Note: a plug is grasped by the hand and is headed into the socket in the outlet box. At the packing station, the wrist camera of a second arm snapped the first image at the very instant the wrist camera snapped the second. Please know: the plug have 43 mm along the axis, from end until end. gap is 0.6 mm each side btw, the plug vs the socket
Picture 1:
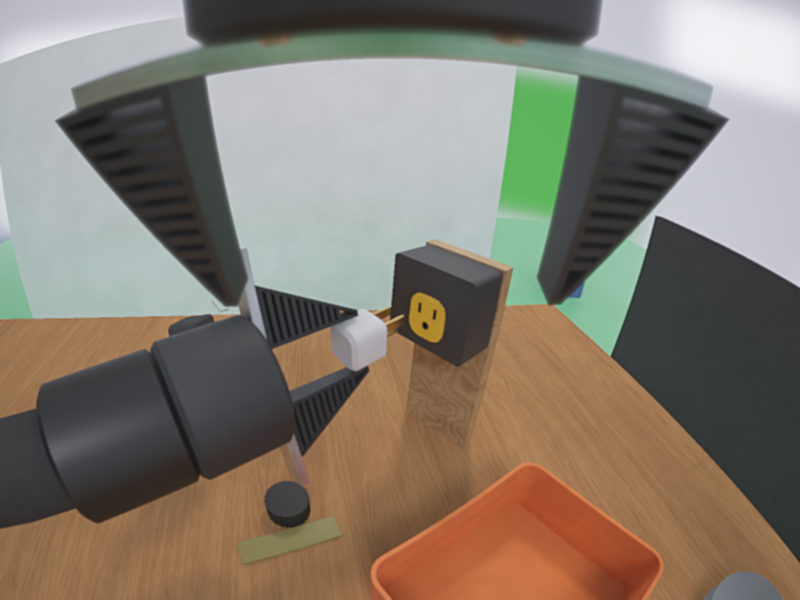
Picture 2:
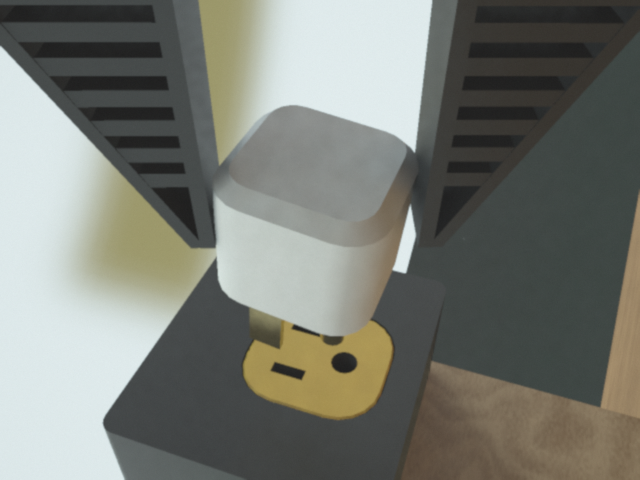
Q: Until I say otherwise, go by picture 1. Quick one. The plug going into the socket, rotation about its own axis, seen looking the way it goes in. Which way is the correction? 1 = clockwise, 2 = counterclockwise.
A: 2
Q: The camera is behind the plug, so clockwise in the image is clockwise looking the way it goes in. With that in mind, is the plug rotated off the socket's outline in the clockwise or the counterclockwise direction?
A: It's rotated off in the clockwise direction.
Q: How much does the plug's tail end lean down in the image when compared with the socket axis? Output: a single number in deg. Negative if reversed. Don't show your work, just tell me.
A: +1
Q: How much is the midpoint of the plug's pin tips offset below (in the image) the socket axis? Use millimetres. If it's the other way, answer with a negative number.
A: -6.0
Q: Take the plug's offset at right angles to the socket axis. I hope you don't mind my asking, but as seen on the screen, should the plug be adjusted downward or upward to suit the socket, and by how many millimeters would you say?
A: Downward, 6.0 mm
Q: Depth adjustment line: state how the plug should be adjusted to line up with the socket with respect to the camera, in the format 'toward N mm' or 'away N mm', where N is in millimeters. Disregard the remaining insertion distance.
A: toward 6.3 mm
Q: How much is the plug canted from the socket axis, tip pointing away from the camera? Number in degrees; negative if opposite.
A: -7
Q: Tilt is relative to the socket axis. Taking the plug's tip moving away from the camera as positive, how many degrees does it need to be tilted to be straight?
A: 7°
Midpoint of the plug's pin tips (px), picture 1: [396, 321]
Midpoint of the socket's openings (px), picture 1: [426, 318]
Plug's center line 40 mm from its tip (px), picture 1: [344, 346]
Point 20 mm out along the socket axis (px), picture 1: [405, 327]
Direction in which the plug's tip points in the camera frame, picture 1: [0.74, -0.33, 0.58]
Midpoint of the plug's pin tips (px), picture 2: [304, 326]
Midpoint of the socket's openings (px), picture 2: [319, 355]
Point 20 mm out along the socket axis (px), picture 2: [320, 294]
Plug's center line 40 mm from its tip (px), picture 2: [319, 171]
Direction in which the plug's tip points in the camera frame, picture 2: [-0.09, 0.68, 0.73]
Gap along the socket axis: 19.4 mm
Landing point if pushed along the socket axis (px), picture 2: [304, 385]
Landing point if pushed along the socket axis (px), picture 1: [416, 312]
